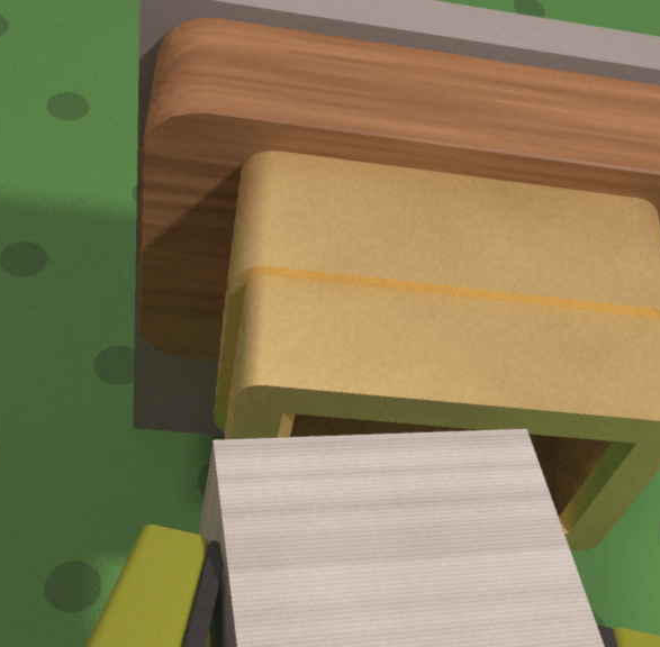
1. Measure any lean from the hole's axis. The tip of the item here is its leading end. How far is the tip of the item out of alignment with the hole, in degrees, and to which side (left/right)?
11 degrees, left
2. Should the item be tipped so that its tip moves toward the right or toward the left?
Its tip should move toward the right.
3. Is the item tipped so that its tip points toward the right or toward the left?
Its tip points toward the left.
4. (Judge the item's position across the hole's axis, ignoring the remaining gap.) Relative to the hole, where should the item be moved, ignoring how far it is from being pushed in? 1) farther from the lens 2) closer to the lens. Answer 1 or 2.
1
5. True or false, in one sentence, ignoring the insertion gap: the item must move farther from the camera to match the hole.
True, it must move farther from the camera.
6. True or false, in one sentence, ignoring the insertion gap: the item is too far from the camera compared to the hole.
False, it is not too far from the camera.
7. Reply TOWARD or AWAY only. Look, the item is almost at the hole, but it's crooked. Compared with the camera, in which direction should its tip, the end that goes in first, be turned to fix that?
TOWARD
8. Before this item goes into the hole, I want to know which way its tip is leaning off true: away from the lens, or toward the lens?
Away from the lens
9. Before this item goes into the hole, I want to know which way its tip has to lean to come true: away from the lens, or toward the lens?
Toward the lens
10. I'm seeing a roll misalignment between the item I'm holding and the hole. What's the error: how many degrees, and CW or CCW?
2° CW
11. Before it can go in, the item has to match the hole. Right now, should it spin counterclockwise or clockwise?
counterclockwise
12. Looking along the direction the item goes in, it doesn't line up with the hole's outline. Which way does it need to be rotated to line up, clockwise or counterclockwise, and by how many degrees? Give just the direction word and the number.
counterclockwise 2
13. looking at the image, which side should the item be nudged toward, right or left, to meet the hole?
right
